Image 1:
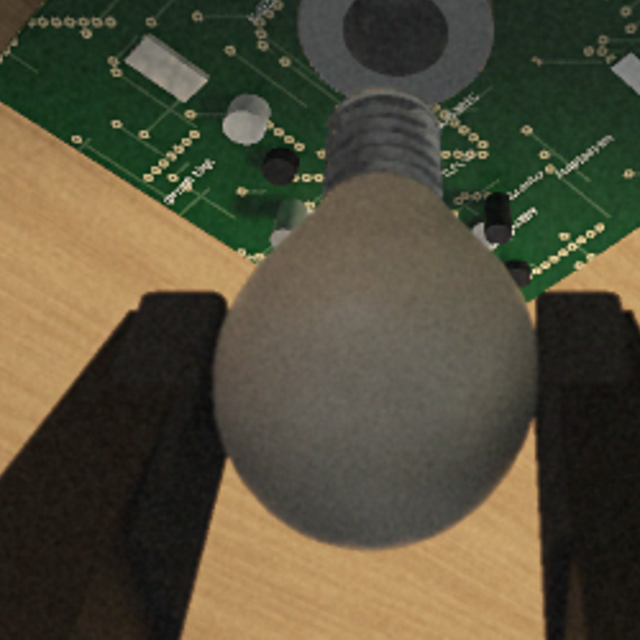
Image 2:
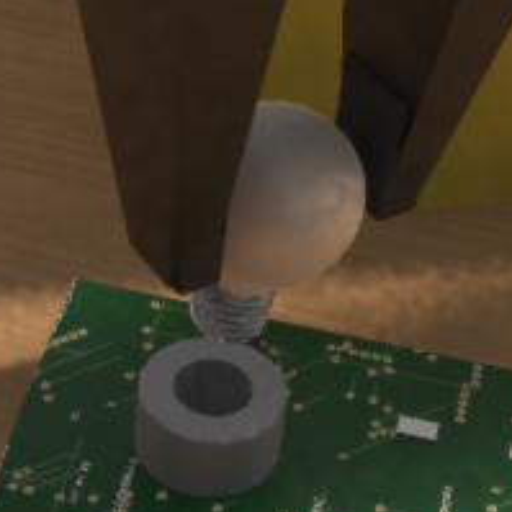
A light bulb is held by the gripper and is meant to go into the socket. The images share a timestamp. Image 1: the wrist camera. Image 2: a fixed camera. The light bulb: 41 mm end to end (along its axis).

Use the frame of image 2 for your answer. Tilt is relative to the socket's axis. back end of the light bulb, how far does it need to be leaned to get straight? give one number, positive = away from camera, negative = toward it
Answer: +5°

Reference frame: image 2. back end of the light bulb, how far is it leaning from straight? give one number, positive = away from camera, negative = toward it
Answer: -5°

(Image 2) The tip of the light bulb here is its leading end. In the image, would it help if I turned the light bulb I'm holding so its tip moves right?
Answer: Yes

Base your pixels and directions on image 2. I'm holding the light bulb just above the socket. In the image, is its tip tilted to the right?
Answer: No
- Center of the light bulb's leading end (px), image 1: (384, 124)
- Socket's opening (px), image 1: (395, 32)
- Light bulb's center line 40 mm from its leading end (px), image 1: (376, 527)
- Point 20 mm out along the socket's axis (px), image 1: (379, 137)
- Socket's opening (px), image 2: (213, 387)
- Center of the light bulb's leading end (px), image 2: (226, 315)
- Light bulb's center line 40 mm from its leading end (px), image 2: (293, 133)
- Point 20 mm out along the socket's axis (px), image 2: (223, 296)
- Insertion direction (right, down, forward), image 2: [0.02, 0.70, 0.72]
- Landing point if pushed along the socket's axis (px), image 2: (217, 391)
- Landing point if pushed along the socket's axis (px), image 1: (396, 39)

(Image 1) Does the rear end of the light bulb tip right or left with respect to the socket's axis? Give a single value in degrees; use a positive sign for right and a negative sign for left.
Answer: +6

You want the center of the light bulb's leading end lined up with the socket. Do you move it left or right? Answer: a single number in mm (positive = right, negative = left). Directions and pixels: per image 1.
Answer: -0.3

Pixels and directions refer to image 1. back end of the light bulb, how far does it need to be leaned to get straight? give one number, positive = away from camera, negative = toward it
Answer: -9°
